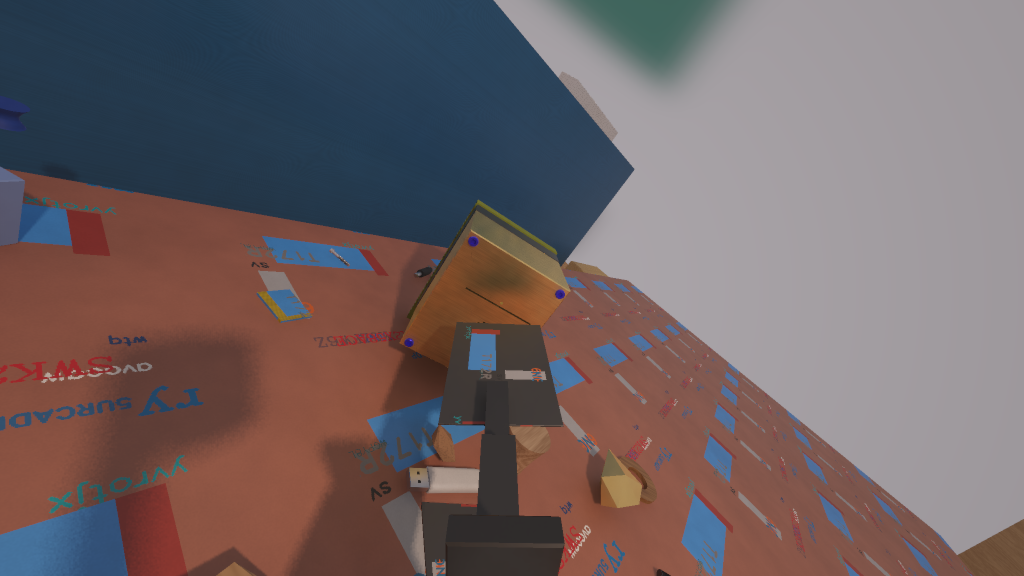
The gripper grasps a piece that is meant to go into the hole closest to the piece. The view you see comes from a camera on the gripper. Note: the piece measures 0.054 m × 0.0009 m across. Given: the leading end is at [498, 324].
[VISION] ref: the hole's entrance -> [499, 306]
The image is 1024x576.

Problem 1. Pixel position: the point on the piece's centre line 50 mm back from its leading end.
[500, 372]

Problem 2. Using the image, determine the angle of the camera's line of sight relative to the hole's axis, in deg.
27°

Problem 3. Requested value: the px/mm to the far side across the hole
1.3

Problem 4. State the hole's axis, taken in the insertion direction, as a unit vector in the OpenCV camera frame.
[-0.03, -0.41, 0.91]

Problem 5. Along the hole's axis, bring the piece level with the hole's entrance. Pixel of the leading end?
[498, 306]

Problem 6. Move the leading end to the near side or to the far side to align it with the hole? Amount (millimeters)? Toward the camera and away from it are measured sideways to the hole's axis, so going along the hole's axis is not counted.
Near side, 0.1 mm

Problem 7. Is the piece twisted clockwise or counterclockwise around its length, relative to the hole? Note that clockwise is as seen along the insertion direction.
Counterclockwise

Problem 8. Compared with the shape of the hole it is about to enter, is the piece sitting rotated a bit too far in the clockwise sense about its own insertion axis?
No

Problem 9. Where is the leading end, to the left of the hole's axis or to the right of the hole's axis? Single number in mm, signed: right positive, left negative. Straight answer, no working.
-0.1
